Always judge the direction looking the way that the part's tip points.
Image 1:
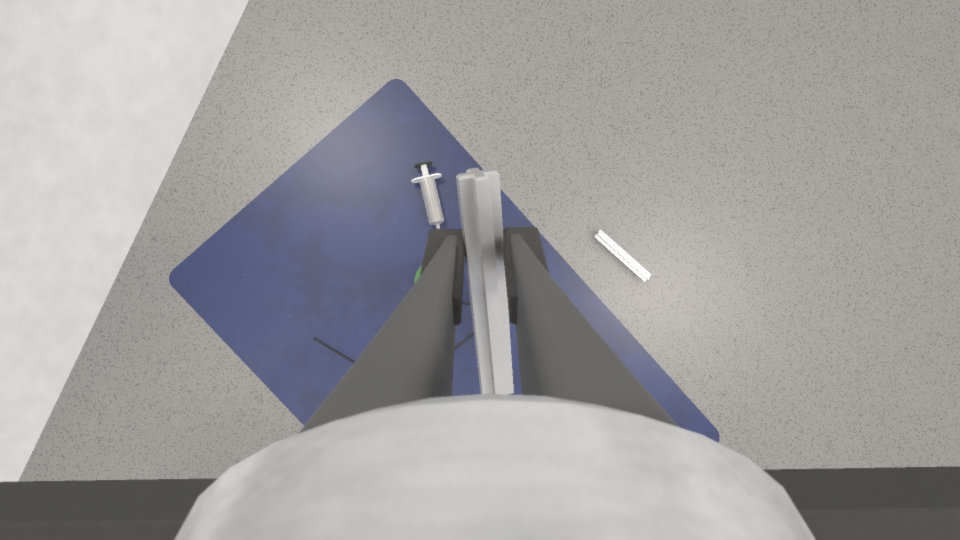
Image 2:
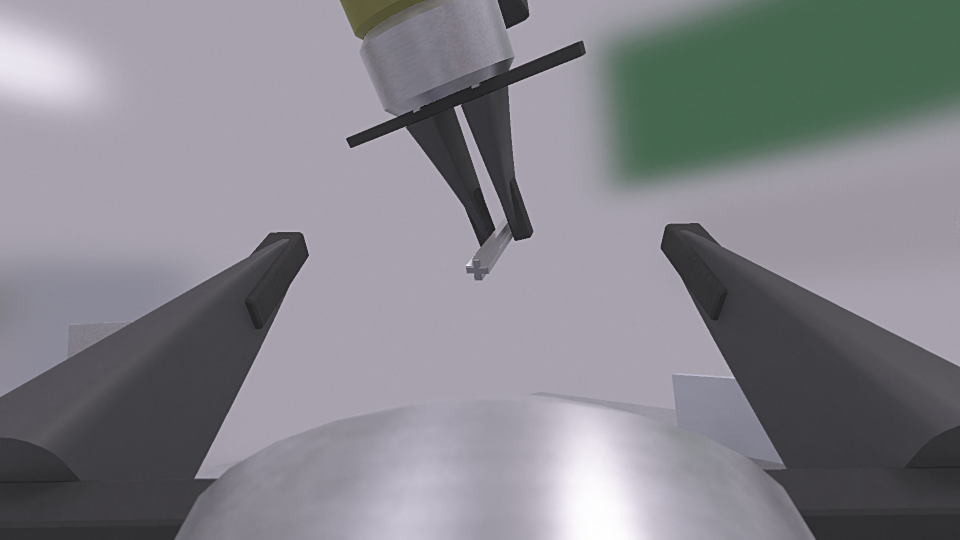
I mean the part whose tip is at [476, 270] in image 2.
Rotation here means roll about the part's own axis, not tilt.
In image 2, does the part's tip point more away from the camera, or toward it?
toward

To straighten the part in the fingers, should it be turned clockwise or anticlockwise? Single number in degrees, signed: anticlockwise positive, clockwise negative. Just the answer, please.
-14

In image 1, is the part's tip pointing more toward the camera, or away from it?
away
